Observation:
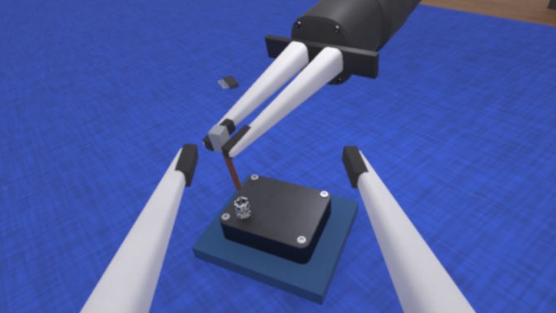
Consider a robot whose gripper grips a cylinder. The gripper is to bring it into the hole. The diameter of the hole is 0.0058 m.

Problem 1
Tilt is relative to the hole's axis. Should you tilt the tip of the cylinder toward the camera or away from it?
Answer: toward
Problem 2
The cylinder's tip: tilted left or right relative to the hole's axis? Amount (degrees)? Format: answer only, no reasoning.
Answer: 6 degrees right
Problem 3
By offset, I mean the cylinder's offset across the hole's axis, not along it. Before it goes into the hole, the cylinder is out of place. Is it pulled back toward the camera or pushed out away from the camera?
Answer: Pushed out
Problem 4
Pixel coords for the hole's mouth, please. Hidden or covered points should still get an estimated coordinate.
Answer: (241, 201)
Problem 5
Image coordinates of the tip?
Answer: (238, 187)
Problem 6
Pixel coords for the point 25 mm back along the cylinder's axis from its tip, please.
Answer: (229, 163)
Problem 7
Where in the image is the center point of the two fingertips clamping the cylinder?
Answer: (216, 149)
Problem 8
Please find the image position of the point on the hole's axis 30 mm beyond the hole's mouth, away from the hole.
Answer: (234, 170)
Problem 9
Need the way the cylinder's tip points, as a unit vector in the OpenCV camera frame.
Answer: [0.19, 0.69, 0.69]
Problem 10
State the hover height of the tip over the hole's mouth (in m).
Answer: 0.012
